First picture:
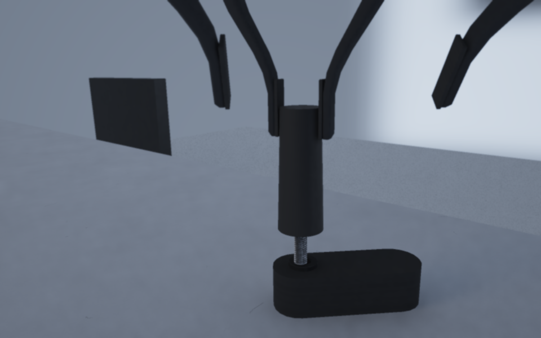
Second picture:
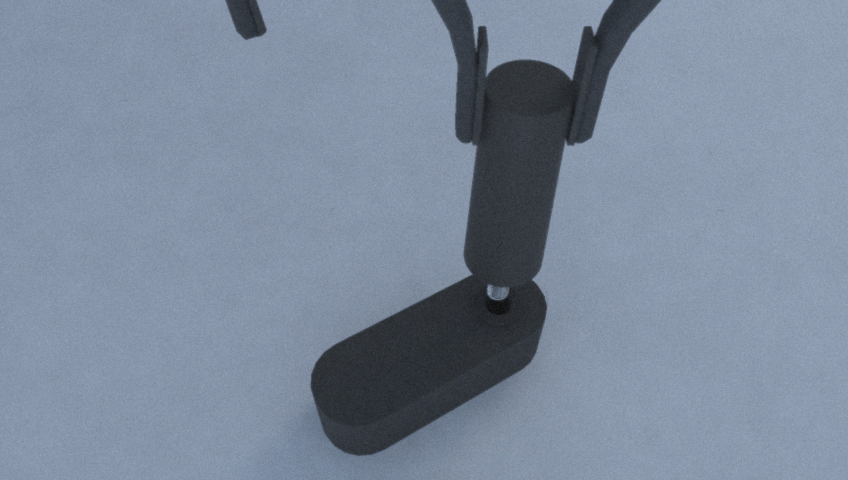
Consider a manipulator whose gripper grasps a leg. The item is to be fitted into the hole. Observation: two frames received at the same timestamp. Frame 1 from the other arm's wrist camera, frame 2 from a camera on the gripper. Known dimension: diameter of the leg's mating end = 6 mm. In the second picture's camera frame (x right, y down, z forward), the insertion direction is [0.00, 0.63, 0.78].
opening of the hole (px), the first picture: (303, 260)
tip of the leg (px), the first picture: (300, 262)
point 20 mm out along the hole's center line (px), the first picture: (303, 219)
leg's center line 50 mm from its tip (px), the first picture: (300, 153)
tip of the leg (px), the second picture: (497, 291)
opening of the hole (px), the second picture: (498, 303)
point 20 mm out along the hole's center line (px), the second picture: (505, 258)
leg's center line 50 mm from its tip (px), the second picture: (517, 160)
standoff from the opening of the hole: 1 mm
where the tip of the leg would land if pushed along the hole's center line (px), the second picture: (497, 293)
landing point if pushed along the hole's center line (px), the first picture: (300, 263)

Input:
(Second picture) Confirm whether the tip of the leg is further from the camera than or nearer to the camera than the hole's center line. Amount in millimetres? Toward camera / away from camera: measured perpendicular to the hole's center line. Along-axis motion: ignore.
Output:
further, 3 mm

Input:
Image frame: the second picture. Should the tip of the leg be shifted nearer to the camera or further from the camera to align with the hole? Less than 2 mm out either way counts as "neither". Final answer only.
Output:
nearer

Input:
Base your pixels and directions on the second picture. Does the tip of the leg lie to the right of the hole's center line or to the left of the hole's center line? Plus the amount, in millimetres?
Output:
left, 1 mm
